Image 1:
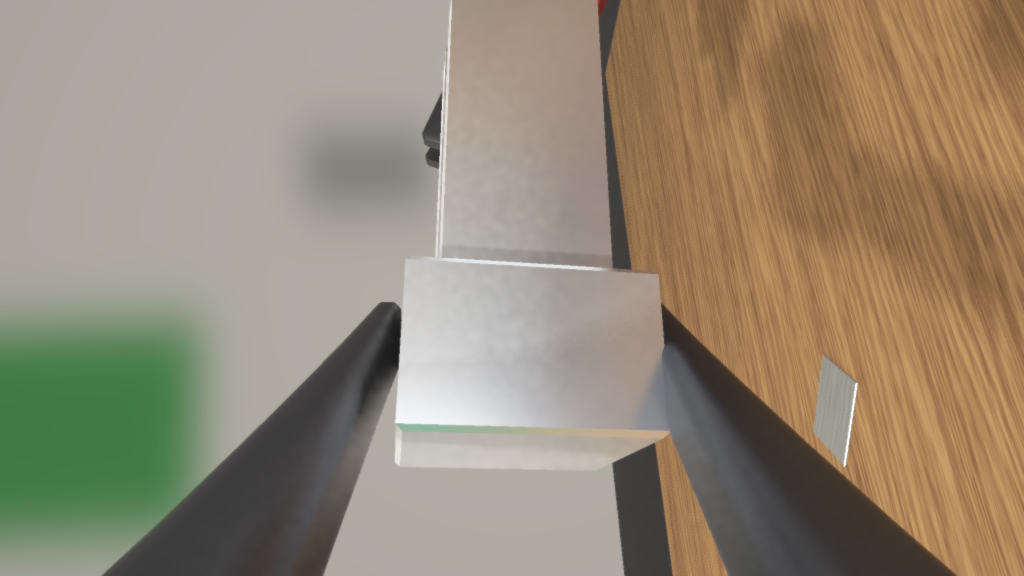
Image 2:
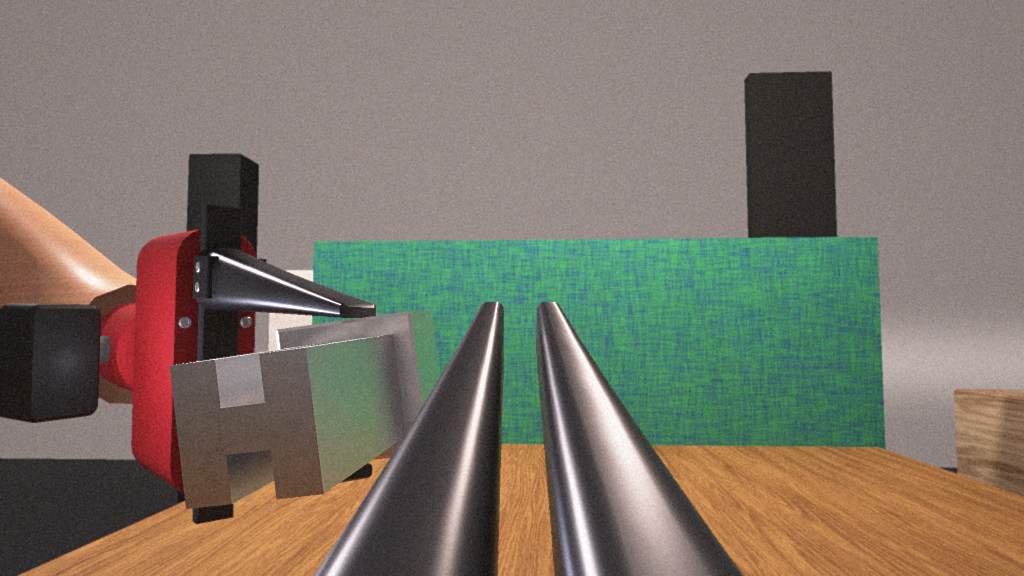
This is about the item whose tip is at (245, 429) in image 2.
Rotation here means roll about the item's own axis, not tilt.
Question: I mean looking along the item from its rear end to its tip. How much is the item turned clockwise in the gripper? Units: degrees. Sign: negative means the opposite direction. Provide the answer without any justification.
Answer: 9
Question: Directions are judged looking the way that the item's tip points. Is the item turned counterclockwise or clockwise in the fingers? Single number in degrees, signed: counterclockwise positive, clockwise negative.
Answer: -9
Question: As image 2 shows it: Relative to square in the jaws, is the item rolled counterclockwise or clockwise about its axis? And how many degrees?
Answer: counterclockwise, 9 degrees
